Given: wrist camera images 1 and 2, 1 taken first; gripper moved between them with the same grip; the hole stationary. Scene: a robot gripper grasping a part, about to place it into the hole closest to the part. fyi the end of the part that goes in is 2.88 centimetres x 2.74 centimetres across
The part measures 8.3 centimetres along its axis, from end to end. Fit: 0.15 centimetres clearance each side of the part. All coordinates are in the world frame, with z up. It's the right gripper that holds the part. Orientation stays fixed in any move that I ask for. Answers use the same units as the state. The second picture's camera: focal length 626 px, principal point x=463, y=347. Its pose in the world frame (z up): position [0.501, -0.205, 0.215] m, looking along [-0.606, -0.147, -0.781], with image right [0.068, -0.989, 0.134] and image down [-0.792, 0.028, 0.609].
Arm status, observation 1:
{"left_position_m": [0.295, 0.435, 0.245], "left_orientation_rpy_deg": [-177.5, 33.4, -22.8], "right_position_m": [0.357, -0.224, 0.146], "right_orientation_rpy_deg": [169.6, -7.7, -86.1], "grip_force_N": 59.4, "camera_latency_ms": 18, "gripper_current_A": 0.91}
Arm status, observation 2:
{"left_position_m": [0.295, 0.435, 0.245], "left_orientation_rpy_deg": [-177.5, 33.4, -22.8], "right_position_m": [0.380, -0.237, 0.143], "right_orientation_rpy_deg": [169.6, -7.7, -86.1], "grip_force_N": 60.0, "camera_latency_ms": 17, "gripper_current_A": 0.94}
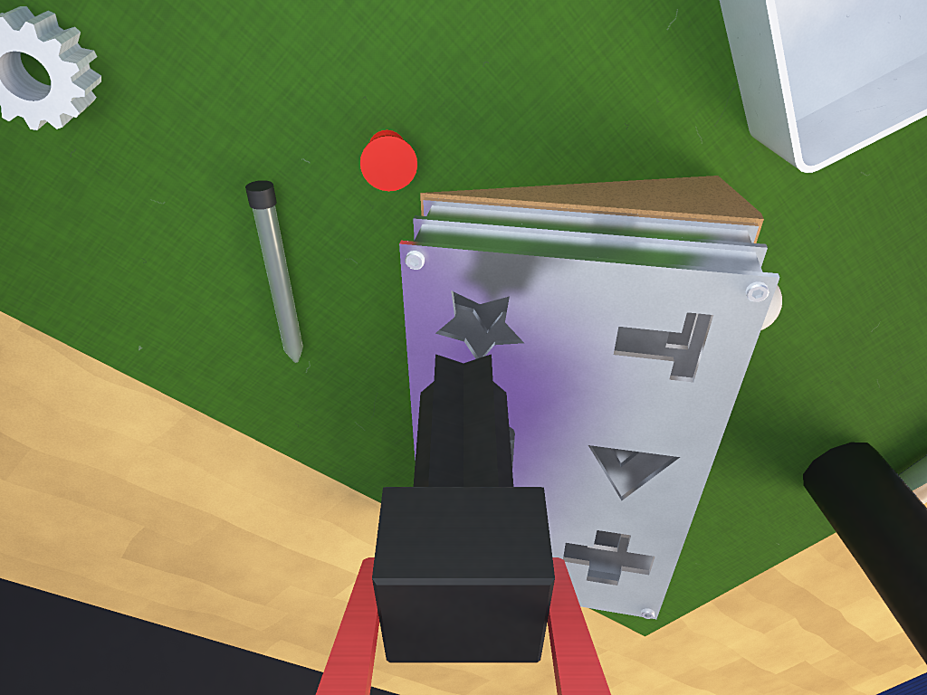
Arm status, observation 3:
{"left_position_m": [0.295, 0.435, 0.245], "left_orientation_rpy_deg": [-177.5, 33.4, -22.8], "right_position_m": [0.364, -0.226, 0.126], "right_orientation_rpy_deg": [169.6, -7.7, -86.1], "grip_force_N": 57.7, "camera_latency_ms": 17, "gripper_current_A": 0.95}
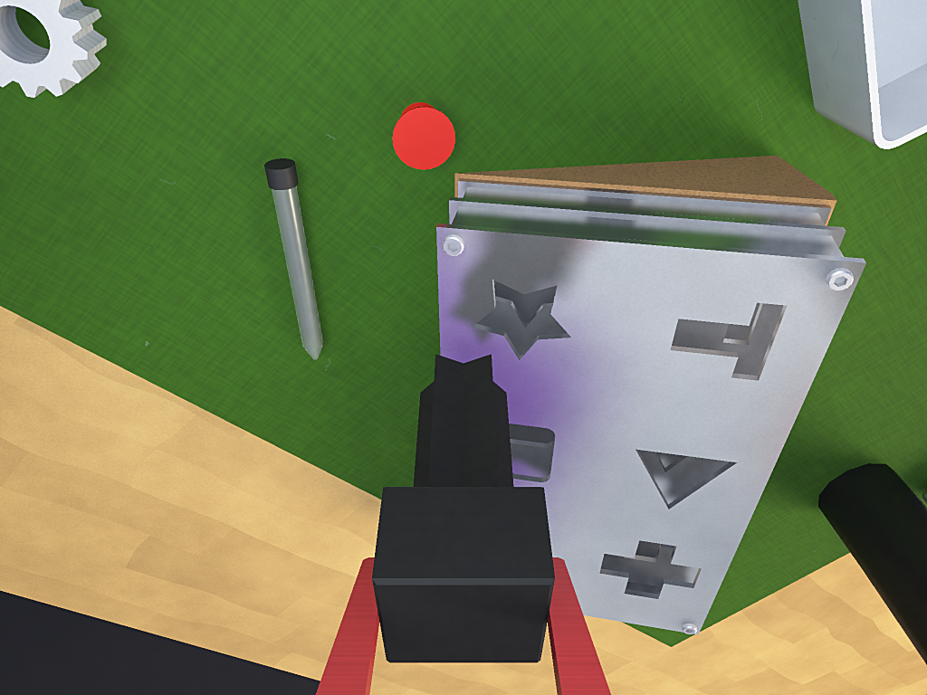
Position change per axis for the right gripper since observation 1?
[0.007, -0.002, -0.020]
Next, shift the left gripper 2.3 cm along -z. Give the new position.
[0.295, 0.435, 0.222]
